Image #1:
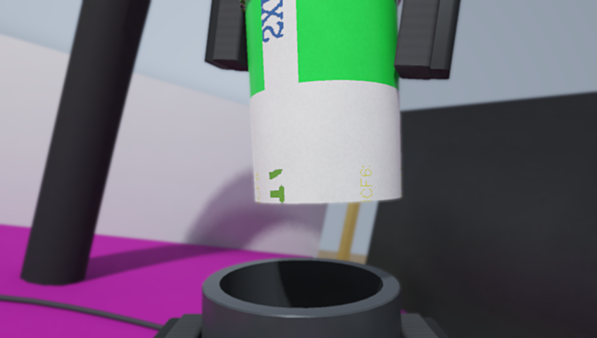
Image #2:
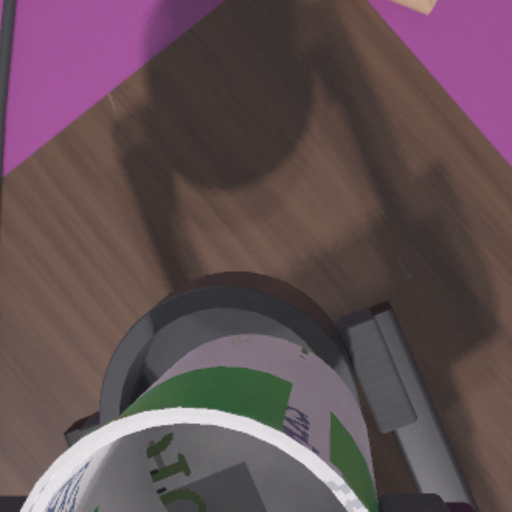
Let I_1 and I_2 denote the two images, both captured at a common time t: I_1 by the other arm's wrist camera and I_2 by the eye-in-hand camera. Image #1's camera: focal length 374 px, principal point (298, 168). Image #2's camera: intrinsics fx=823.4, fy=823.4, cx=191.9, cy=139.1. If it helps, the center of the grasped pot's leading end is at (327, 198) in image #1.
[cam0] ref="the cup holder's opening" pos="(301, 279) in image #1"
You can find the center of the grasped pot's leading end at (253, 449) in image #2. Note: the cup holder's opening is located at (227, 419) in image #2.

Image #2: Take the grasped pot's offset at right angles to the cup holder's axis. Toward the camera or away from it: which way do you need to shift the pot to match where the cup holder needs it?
Away
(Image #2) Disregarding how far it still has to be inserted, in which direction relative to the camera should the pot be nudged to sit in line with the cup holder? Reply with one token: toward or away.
away
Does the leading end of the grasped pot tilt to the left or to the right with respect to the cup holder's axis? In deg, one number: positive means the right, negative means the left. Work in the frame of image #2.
2.3
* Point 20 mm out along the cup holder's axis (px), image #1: (301, 216)
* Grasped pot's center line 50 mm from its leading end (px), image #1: (321, 43)
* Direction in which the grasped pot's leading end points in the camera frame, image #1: [0.03, 1.00, -0.03]
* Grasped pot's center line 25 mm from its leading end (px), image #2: (236, 496)
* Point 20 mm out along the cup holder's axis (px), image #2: (216, 447)
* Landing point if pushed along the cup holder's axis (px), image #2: (262, 411)
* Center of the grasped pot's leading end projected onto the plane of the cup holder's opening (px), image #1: (327, 279)
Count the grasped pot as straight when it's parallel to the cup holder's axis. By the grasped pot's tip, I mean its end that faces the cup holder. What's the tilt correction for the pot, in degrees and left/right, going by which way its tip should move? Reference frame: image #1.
1.9° left
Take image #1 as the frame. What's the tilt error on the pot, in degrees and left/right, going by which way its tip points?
1.9° right
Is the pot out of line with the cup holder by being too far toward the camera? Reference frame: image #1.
Yes
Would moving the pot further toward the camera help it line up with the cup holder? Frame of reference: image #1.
No
